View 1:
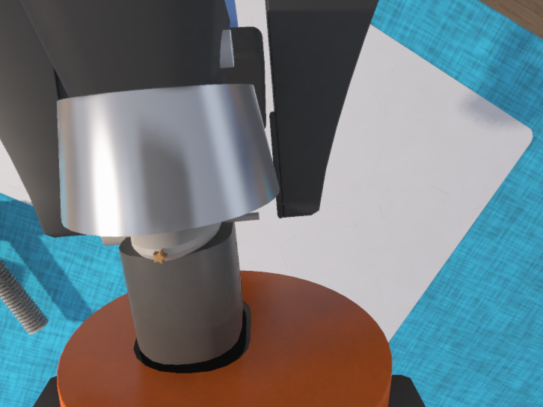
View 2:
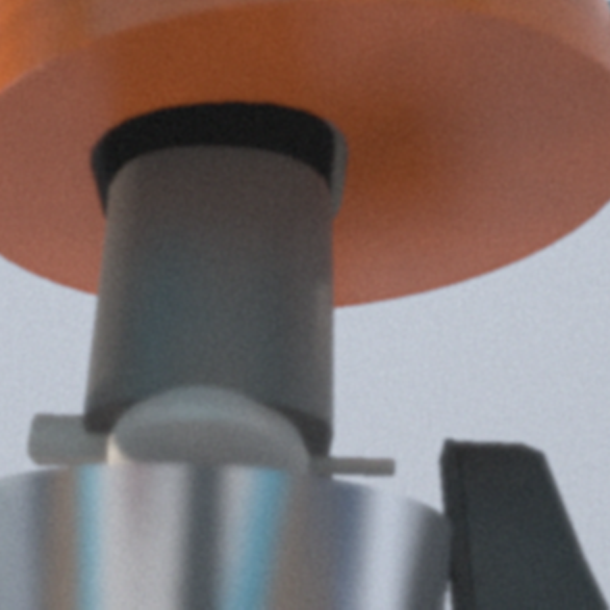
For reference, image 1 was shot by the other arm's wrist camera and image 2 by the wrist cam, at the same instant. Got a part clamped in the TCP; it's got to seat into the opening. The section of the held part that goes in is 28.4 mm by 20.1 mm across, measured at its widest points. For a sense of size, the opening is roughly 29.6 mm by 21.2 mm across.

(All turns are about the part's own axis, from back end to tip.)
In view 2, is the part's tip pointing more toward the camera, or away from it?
away
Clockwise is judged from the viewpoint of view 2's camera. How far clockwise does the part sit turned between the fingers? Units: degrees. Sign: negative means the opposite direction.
0
